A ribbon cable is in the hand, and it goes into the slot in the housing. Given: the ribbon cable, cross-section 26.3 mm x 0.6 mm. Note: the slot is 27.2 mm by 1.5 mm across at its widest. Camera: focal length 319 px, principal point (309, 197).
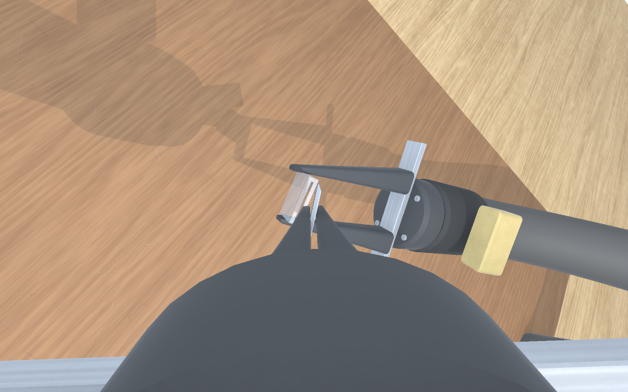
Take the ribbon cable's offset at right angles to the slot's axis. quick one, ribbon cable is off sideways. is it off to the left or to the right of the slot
to the right

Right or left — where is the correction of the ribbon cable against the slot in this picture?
Left

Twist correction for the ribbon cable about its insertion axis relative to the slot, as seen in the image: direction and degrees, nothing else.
clockwise 11.4°

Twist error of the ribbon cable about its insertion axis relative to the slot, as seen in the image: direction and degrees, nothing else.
counterclockwise 11.4°

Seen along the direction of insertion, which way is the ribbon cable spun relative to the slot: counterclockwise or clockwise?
It's spun counterclockwise.

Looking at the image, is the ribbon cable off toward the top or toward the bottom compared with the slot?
It's off toward the top of the image.

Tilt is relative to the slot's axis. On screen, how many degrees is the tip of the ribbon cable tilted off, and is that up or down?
7.5°, down

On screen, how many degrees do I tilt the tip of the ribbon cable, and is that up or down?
7.5°, up

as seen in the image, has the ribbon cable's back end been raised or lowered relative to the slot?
it's been raised.

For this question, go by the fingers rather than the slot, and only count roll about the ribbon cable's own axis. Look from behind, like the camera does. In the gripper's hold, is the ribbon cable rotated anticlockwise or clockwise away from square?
It's rotated clockwise by 14.8 degrees.

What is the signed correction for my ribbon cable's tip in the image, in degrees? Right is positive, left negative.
-19.4°
